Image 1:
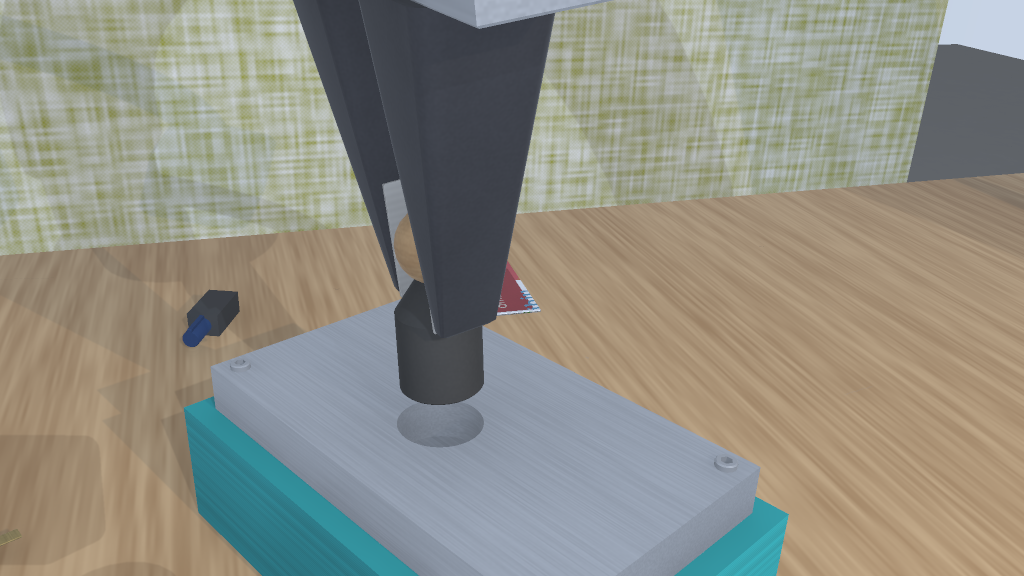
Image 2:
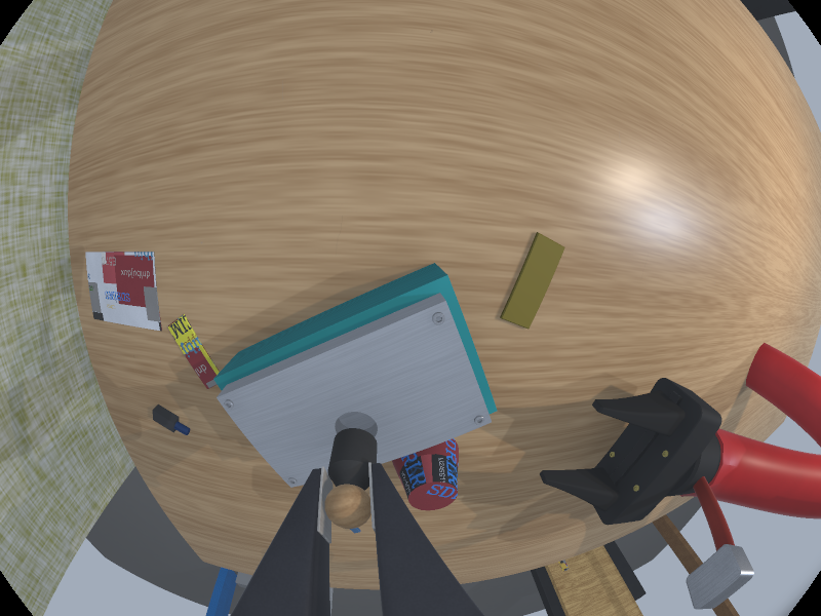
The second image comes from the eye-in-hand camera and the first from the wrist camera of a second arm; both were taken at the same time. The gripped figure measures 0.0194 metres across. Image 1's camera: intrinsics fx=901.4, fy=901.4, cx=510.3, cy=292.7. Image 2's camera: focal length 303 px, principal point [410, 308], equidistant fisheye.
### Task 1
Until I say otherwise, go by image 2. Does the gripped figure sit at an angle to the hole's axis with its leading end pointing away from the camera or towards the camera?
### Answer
towards

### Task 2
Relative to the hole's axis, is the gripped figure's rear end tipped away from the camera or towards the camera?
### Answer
away

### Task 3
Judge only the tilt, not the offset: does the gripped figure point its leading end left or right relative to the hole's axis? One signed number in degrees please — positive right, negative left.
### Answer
1.2

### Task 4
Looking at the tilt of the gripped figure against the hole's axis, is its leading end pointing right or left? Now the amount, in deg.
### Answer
right, 1.2°

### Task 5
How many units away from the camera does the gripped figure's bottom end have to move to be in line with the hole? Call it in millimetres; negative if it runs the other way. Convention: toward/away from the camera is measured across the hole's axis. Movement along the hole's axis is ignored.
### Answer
0

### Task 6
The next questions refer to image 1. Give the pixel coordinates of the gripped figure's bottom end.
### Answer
[442, 384]

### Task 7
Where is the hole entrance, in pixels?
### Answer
[440, 422]

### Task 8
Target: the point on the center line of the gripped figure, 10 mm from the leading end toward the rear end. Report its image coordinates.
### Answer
[440, 345]

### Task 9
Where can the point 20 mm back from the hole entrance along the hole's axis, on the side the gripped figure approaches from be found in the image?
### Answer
[440, 347]

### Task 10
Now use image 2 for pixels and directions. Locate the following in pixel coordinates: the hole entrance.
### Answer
[356, 428]

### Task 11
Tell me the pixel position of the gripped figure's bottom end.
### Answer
[355, 442]

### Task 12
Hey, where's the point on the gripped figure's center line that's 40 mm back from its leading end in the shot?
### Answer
[347, 518]

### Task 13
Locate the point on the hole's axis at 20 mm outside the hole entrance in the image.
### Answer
[353, 457]

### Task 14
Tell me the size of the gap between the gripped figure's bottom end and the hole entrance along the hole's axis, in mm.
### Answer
11 mm

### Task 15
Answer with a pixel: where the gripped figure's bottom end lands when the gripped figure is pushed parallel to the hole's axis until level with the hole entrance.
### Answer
[356, 428]

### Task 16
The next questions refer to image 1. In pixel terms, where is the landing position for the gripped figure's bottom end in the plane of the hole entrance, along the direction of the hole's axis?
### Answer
[442, 422]
